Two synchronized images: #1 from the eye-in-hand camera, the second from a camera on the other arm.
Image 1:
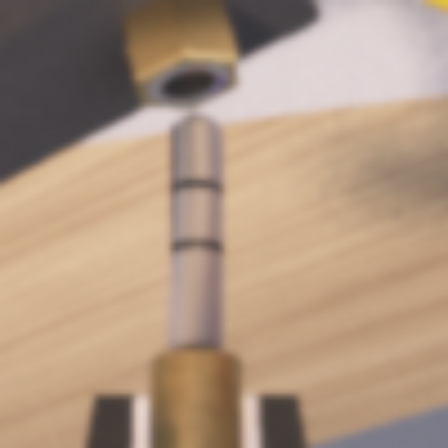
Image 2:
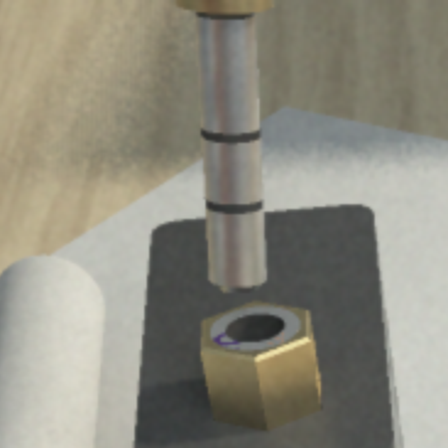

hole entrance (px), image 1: (189, 84)
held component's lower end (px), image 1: (196, 123)
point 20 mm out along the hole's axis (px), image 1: (224, 231)
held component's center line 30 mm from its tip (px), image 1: (196, 361)
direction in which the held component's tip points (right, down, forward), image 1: [0.02, -0.98, 0.20]
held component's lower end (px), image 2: (238, 287)
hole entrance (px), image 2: (255, 328)
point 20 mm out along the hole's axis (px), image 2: (226, 159)
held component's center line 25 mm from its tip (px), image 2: (227, 54)
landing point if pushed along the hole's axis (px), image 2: (245, 325)
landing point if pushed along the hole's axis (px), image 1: (188, 90)
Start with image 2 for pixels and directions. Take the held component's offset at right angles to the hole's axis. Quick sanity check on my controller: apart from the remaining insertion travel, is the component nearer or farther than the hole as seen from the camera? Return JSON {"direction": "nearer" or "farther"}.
{"direction": "farther"}
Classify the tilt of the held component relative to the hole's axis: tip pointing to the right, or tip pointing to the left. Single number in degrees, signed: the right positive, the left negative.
-7
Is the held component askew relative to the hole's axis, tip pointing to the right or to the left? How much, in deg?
left, 7°
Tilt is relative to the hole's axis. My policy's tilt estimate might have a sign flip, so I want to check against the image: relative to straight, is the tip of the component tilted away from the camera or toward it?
The tip is tilted toward the camera.
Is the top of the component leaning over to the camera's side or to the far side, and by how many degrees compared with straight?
To the far side, 10 degrees.
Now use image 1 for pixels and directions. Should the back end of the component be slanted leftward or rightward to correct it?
It should be slanted rightward.
